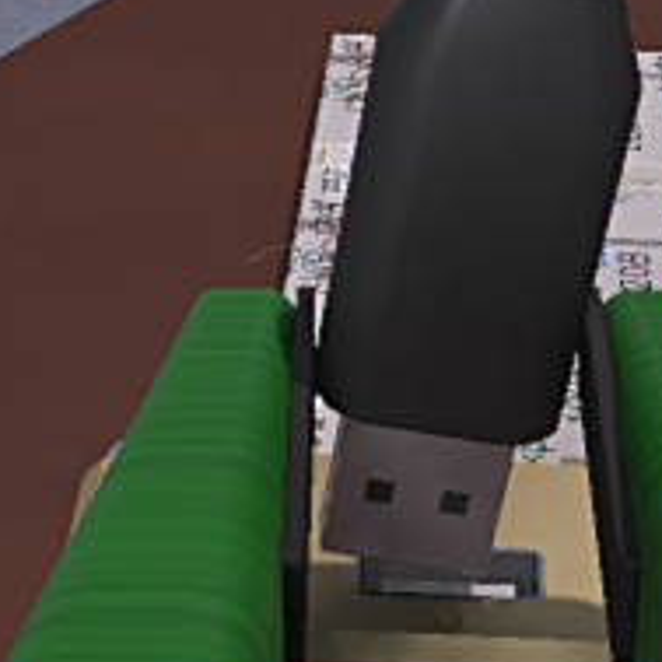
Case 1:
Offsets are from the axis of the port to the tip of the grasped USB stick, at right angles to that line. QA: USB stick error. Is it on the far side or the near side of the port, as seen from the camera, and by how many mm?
Near side, 0.6 mm

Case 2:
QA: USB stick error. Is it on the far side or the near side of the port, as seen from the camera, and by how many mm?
Near side, 0.6 mm

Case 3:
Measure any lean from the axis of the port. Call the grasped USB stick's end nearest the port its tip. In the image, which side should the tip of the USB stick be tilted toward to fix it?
Right

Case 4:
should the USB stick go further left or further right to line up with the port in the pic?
further right

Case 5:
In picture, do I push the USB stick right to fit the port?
Yes

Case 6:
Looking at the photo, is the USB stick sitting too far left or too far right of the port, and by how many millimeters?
Too far left, 3.5 mm

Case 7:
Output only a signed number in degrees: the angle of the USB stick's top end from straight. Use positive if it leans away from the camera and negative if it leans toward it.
6

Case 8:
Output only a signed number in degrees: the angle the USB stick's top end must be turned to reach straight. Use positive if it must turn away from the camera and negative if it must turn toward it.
-6

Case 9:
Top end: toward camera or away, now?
away
